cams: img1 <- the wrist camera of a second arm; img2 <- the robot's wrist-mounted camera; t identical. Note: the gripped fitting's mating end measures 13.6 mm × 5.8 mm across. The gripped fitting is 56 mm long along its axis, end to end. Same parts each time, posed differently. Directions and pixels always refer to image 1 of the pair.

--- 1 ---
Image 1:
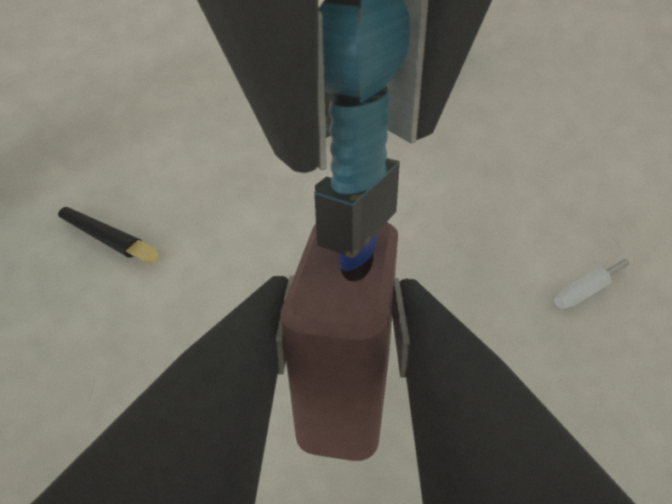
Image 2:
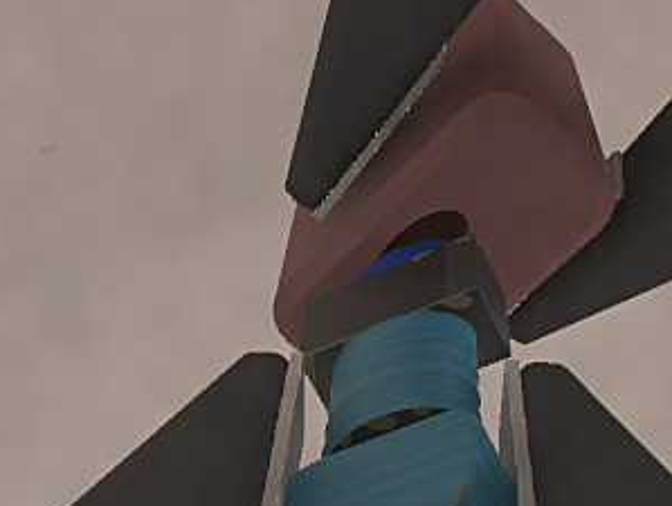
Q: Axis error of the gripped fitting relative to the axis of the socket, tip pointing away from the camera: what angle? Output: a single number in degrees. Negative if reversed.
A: 0.0
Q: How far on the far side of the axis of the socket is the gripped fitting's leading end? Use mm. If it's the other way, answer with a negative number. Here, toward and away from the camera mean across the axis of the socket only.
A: 1.8
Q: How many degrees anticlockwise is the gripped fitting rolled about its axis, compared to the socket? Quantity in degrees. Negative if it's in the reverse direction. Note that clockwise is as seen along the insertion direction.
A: -21.7
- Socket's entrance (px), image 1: [357, 260]
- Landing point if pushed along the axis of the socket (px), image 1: [358, 255]
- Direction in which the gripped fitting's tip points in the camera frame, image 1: [0.01, 0.79, 0.61]

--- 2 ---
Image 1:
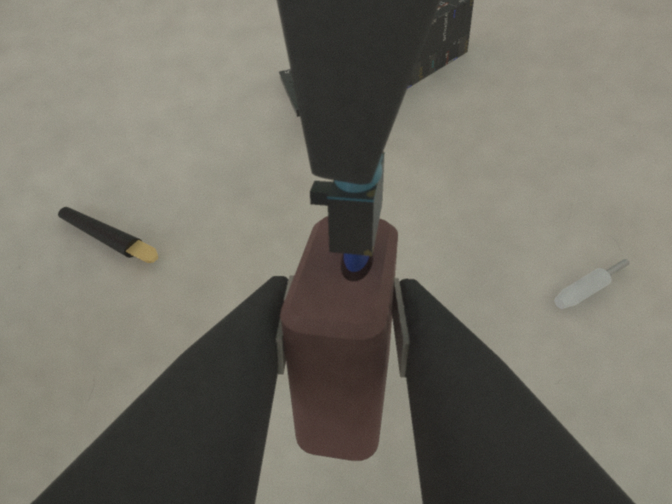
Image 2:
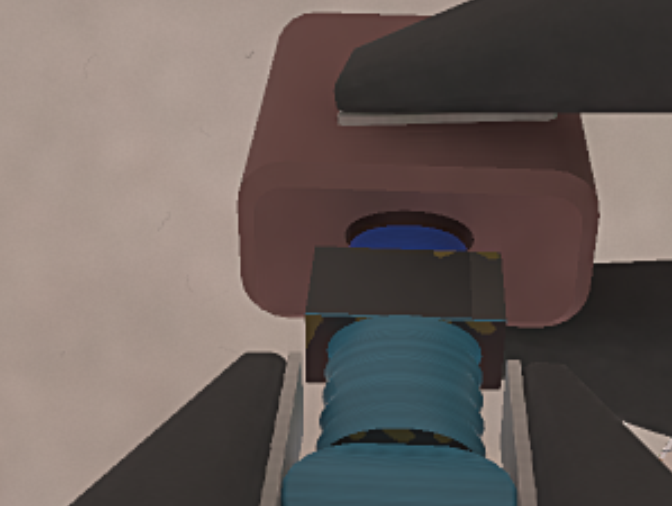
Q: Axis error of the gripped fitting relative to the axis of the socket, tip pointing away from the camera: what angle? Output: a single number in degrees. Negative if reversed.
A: 0.0
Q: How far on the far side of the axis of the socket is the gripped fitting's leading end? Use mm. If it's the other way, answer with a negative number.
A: 0.1
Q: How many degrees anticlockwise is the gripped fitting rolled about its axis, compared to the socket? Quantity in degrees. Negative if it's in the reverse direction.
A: 0.0
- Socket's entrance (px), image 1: [357, 260]
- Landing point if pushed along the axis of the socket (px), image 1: [357, 259]
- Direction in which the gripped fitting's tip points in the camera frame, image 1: [0.02, 0.79, 0.61]

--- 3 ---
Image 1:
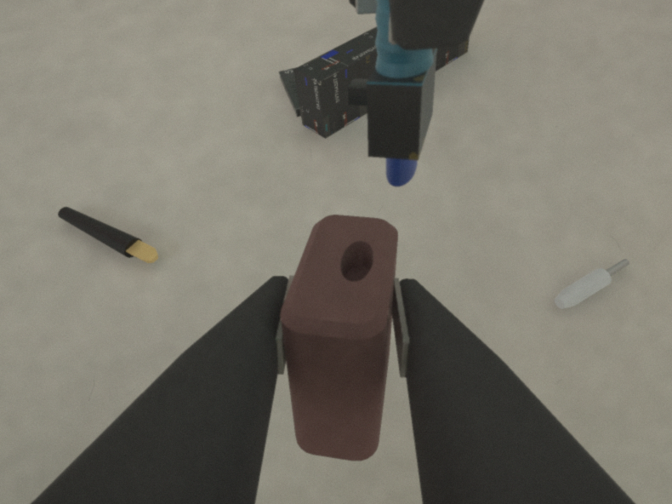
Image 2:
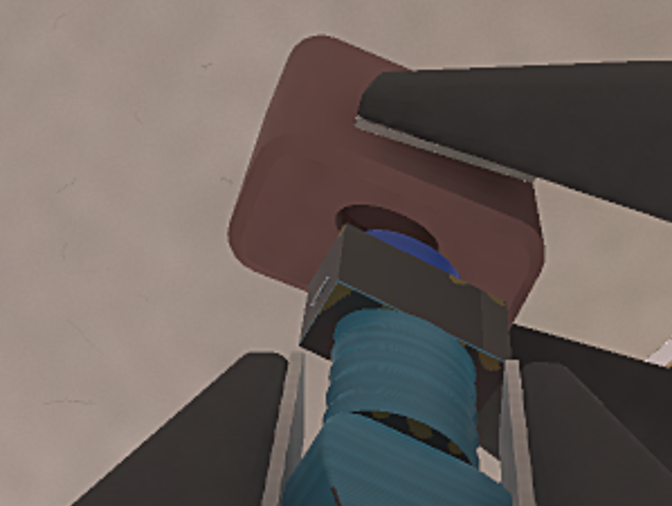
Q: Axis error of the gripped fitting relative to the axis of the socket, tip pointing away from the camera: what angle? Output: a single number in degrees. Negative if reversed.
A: 0.4
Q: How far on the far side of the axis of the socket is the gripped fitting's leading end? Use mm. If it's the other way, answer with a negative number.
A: -0.6
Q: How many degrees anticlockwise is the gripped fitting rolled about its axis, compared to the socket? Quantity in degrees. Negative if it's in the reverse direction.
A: -5.4
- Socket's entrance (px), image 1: [357, 260]
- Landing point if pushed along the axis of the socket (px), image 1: [395, 263]
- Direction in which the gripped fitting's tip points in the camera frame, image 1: [0.05, 0.79, 0.61]

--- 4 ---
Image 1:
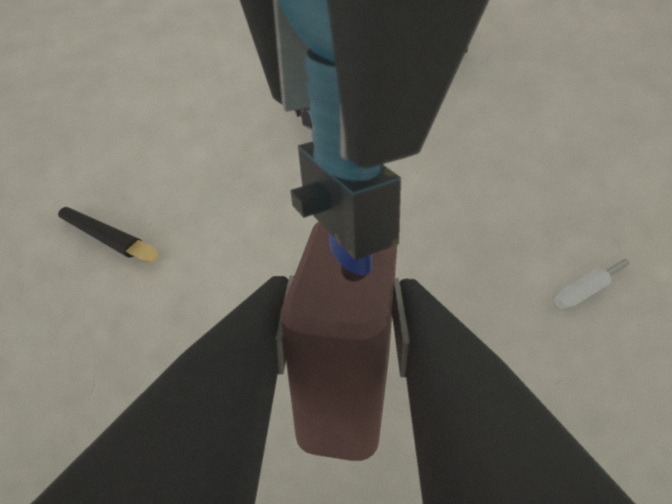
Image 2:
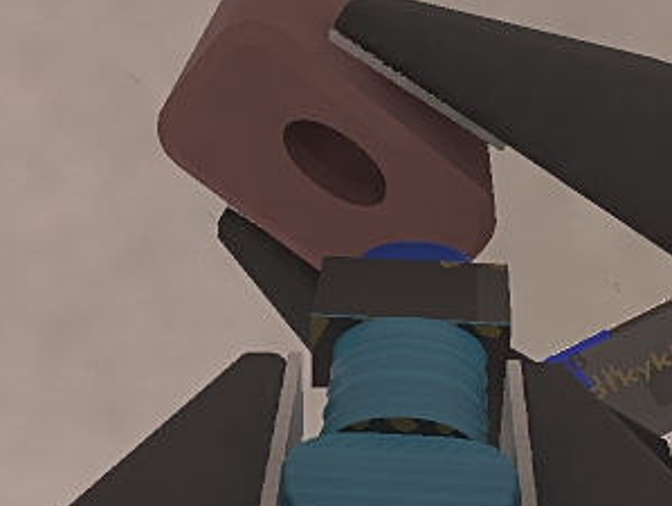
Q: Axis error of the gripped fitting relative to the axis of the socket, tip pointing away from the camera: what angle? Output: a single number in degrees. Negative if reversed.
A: -0.2
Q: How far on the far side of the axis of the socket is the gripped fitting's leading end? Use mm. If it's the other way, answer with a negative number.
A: -12.7
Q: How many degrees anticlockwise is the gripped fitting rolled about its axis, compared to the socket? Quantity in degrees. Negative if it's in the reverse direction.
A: 38.2
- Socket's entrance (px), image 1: [357, 260]
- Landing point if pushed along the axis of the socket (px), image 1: [350, 297]
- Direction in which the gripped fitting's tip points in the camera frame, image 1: [0.05, 0.79, 0.61]
